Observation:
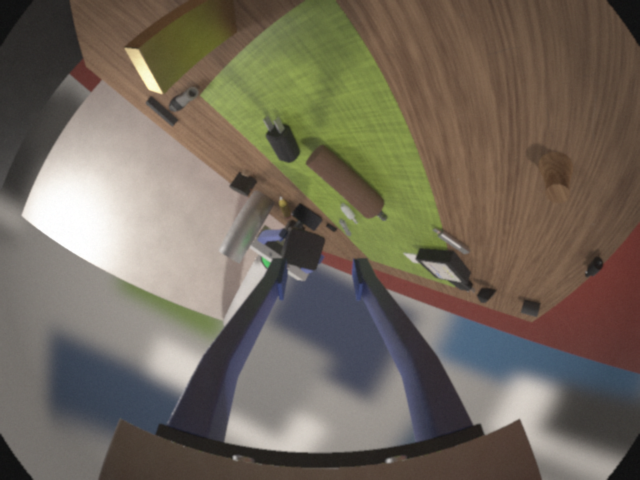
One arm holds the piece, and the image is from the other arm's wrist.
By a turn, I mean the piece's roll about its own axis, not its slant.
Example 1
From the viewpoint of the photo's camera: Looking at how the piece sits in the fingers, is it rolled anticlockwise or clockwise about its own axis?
Anticlockwise
